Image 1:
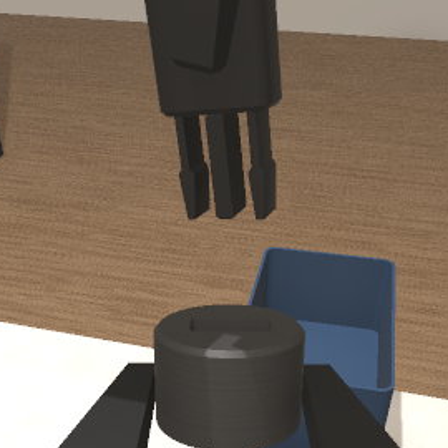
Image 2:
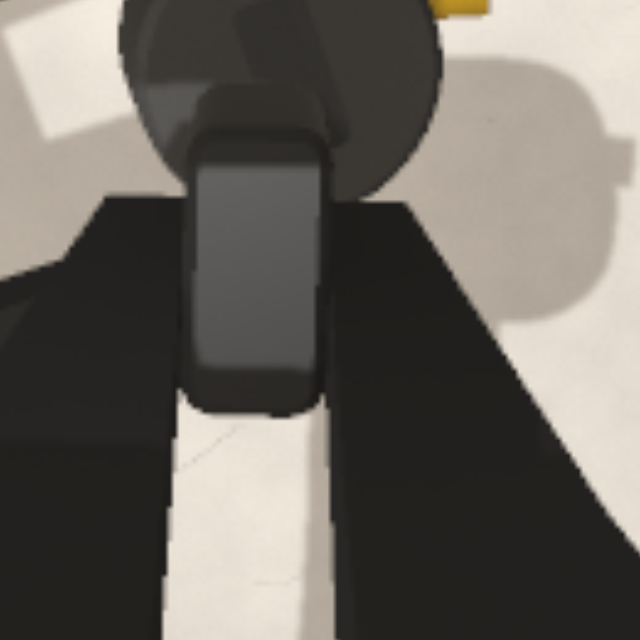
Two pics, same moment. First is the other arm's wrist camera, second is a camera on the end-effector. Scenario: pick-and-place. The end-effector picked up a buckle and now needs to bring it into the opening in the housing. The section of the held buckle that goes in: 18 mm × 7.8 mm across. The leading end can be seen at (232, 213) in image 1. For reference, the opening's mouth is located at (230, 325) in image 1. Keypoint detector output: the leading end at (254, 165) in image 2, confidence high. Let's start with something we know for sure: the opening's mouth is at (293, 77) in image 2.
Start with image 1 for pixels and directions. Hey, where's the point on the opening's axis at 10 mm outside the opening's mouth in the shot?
(231, 282)
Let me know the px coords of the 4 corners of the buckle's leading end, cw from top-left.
(187, 219), (202, 208), (276, 208), (264, 219)
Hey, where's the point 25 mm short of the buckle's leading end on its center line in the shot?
(218, 81)
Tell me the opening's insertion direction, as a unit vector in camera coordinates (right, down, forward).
[0.00, 0.94, 0.34]
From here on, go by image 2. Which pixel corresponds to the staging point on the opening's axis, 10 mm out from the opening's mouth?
(309, 96)
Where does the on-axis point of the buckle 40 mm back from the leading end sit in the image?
(255, 266)
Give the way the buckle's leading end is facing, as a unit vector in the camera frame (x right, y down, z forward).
[0.00, -0.15, 0.99]
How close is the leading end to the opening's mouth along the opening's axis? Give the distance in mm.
26.6 mm
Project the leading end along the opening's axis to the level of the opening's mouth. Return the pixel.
(218, 104)
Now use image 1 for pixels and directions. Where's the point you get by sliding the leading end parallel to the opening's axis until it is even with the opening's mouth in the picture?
(230, 338)
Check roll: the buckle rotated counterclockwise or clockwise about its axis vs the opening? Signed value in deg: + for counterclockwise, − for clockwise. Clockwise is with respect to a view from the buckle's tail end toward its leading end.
-22
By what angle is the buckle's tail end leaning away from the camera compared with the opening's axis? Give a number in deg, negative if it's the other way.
-7
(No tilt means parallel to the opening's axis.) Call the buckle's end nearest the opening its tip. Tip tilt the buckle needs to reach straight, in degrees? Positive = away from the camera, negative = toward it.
-7°
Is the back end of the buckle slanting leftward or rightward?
It slants leftward.
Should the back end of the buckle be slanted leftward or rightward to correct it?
It should be slanted rightward.
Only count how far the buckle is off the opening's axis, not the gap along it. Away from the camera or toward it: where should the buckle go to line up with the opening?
Away from it
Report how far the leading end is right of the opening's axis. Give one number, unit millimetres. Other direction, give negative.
0.0
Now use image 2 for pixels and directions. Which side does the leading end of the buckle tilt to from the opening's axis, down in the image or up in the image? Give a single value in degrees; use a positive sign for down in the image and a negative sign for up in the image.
4
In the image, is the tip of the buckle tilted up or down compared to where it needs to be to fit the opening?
down
